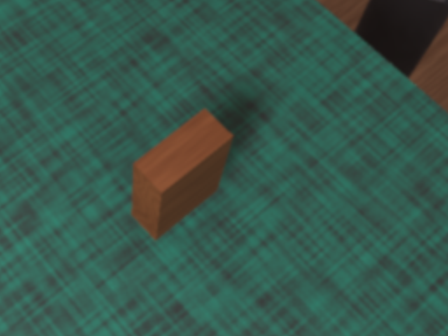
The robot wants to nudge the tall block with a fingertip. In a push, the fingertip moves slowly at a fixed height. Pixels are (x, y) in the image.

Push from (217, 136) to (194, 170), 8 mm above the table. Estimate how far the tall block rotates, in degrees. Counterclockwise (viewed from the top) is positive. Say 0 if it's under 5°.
0

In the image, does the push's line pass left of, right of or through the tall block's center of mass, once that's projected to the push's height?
Through it

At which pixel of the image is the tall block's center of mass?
(178, 178)

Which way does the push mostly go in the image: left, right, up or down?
down
